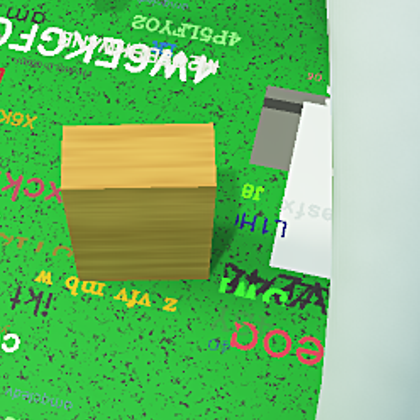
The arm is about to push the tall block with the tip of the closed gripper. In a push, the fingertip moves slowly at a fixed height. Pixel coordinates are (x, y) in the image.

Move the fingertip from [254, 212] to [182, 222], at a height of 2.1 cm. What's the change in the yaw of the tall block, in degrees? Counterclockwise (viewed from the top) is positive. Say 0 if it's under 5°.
0
